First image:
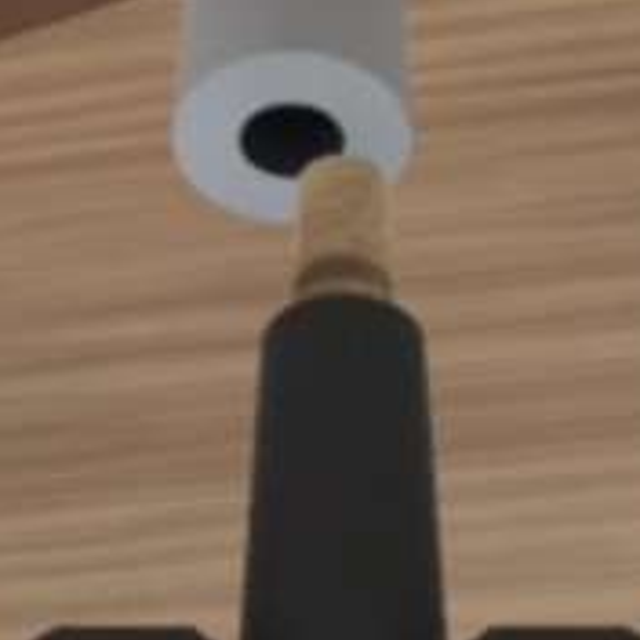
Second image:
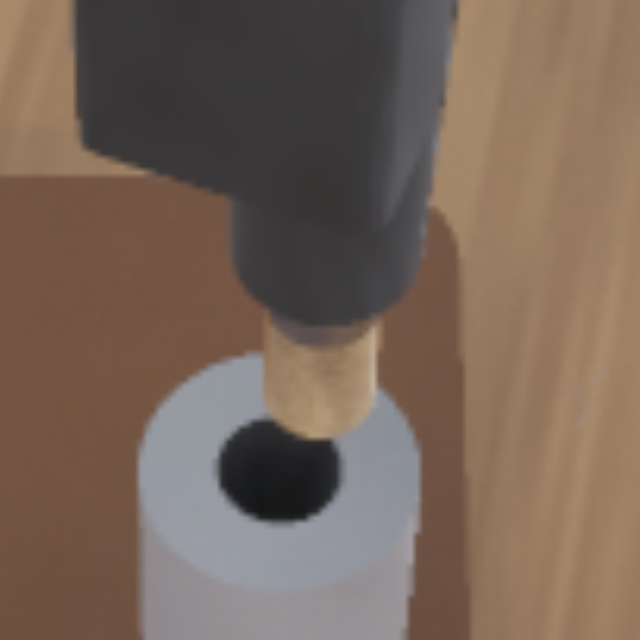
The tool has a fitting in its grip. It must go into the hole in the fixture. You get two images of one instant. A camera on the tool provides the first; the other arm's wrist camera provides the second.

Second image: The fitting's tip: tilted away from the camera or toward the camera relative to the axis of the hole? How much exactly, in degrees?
0.0°
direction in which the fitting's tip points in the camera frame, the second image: [-0.02, 0.57, 0.82]
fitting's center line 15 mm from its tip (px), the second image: [326, 240]
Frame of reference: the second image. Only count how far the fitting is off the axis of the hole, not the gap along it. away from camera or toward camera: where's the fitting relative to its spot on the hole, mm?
away from camera, 3 mm
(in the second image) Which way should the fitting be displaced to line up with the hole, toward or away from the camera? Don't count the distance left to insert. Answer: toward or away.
toward
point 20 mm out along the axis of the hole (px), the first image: [285, 363]
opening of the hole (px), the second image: [279, 469]
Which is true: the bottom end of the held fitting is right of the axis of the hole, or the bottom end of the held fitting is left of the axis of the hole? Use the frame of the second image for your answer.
right
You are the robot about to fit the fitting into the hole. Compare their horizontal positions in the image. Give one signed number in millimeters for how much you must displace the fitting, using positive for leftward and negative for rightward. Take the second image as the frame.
+2 mm
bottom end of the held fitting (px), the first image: [342, 187]
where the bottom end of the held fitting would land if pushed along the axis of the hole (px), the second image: [316, 427]
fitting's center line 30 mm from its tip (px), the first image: [343, 553]
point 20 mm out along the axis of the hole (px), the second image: [287, 269]
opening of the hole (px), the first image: [291, 141]
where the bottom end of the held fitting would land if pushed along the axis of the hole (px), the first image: [342, 151]
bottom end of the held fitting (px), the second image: [318, 393]
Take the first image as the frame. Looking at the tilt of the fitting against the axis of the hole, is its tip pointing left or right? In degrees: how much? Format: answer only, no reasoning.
0.0°
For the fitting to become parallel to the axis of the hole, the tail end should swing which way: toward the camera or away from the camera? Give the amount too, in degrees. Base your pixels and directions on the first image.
0.0°
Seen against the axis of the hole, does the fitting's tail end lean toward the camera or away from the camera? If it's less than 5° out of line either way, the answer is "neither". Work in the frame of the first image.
neither
